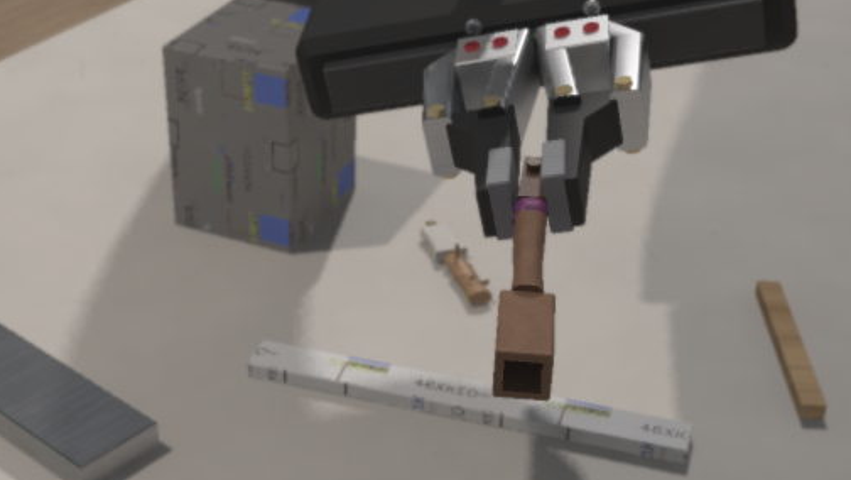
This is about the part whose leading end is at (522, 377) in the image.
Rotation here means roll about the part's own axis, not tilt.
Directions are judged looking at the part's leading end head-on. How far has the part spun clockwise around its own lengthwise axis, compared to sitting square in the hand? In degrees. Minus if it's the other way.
13
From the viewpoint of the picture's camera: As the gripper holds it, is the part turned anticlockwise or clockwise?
clockwise
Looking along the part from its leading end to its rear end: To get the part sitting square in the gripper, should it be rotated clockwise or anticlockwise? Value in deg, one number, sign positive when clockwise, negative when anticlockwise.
-13
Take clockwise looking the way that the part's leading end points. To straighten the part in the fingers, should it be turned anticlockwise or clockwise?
clockwise
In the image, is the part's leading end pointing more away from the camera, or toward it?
toward
